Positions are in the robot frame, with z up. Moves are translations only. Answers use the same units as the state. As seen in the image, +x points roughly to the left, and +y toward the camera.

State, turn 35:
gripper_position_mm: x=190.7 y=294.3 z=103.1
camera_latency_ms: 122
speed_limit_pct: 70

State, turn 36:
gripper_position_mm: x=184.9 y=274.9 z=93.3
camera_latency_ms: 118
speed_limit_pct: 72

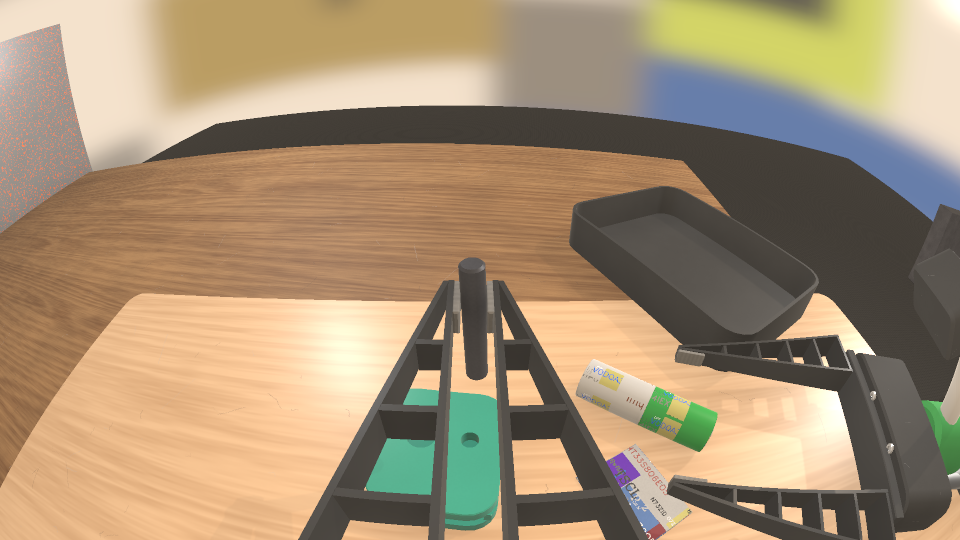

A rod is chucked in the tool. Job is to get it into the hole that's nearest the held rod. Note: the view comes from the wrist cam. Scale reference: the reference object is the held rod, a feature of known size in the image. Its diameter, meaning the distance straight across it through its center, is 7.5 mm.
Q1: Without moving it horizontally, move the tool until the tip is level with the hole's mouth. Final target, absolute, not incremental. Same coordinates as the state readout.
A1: x=184.9 y=274.9 z=52.2
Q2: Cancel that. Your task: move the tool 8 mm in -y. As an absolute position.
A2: x=184.9 y=266.9 z=93.3
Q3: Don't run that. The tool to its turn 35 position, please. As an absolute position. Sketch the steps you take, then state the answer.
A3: Now at x=184.9 y=274.9 z=93.3
Move by x=5.8 y=19.4 z=9.8
x: 184.9 + 5.8 = 190.7
y: 274.9 + 19.4 = 294.3
z: 93.3 + 9.8 = 103.1
=> x=190.7 y=294.3 z=103.1
